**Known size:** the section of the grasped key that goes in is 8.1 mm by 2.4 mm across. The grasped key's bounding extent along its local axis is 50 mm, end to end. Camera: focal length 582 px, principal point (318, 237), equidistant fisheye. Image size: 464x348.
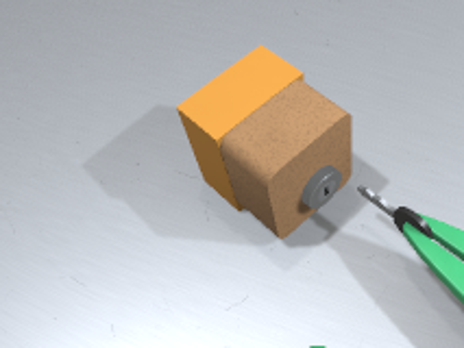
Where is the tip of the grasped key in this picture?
(359, 187)
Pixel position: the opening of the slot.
(326, 190)
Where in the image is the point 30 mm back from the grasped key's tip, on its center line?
(400, 217)
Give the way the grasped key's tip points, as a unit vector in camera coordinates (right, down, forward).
[-0.74, -0.58, 0.34]
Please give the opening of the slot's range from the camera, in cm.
32.5 cm
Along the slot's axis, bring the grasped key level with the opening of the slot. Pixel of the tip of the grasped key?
(343, 175)
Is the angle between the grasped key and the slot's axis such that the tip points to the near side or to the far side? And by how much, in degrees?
near side, 1°
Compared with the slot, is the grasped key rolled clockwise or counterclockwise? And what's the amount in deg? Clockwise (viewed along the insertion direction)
Hard to tell from this view: somewhere between 60° clockwise and 11° counterclockwise. A closer look or another angle would help.
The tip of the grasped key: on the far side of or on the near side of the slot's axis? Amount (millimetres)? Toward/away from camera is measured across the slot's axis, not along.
Can't tell exactly from this view: somewhere between 2.0 mm to the near side and 11.0 mm to the far side. A closer look or another angle would help.
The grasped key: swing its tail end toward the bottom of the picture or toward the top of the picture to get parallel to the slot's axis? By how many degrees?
down, 2°
